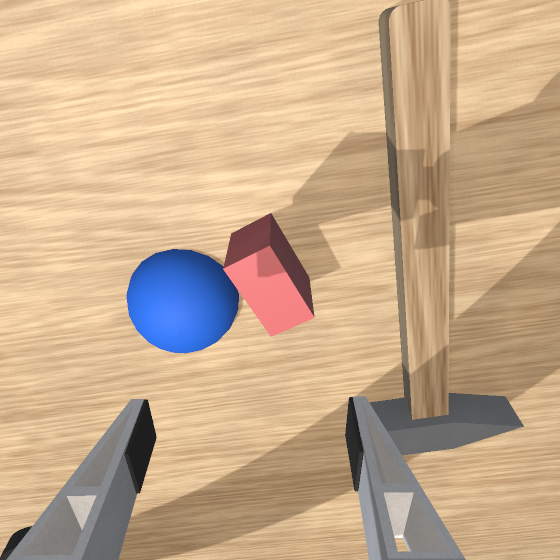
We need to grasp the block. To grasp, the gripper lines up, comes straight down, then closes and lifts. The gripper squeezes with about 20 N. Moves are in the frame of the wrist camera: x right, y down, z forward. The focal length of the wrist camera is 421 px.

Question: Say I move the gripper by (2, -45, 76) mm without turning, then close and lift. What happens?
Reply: It's held firmly, and lifts cleanly.
